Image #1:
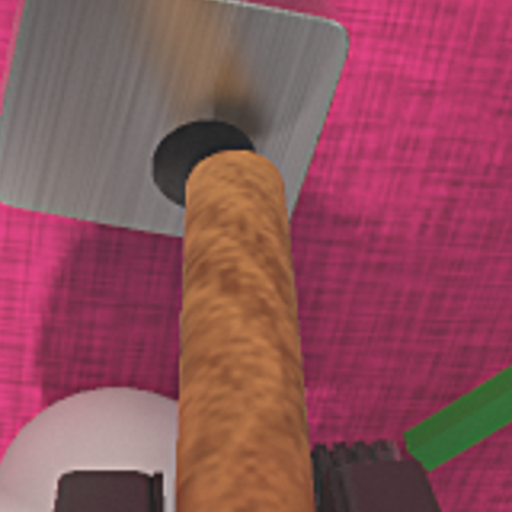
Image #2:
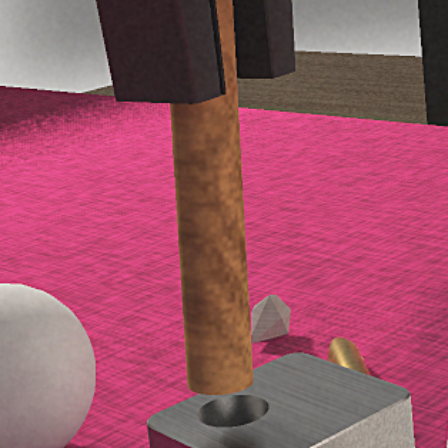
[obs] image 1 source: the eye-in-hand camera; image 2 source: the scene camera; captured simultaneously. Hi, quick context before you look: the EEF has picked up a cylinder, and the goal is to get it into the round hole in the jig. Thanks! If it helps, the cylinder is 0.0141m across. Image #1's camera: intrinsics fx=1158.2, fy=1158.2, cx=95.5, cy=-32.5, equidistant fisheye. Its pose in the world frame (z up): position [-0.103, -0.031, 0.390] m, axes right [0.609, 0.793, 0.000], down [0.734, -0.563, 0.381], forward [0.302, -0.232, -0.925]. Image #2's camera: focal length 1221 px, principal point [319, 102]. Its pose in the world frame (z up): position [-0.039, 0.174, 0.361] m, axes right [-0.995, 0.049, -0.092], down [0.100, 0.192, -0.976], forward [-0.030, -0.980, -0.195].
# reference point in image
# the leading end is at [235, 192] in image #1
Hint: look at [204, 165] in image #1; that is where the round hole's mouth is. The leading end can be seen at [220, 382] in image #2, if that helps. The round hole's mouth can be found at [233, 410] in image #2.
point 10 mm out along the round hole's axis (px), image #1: [210, 203]
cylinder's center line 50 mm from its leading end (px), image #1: [243, 449]
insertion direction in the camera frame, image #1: [0.00, -0.38, 0.92]
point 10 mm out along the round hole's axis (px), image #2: [228, 367]
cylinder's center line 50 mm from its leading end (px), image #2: [206, 150]
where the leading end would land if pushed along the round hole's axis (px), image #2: [224, 418]
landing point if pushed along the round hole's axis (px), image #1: [229, 162]
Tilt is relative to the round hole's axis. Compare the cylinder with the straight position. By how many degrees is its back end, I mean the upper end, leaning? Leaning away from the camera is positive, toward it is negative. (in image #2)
+4°
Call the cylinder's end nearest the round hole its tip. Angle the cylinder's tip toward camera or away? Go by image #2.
away
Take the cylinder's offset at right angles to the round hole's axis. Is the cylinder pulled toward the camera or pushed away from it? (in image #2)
pulled
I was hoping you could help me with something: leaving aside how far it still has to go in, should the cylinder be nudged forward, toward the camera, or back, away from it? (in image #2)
back
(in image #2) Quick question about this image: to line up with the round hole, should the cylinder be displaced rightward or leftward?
It should be displaced rightward.
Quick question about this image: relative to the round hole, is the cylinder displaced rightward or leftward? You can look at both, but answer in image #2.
It's displaced leftward.
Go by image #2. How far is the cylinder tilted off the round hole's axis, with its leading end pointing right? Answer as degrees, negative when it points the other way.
-3
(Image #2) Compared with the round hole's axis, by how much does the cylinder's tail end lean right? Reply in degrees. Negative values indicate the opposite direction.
3
